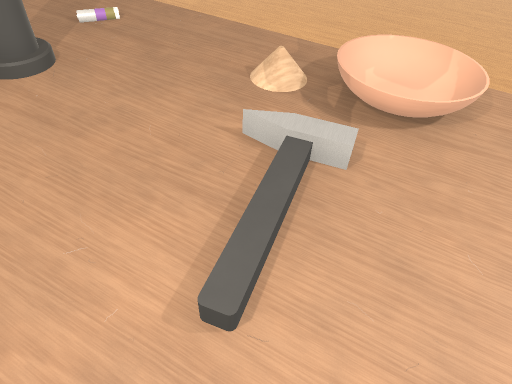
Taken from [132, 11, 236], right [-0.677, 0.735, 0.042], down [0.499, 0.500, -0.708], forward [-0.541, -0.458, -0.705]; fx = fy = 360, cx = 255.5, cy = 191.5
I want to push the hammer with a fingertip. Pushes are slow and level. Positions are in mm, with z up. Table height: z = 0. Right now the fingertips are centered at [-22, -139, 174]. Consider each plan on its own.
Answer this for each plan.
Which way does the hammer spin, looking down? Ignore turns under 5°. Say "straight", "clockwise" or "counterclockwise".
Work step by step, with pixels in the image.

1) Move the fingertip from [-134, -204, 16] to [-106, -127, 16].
Center of mass: [303, 143]
Path: [266, 115] to [308, 158]
Looking along the push, its line passes 9 mm right of the center of mass.
Pushing on the right turns it counterclockwise.
Answer: counterclockwise

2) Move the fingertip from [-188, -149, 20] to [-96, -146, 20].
Center of mass: [303, 143]
Path: [337, 113] to [286, 150]
Looking along the push, its line passes 2 mm right of the center of mass.
That leaves almost no lever to turn it.
Answer: straight
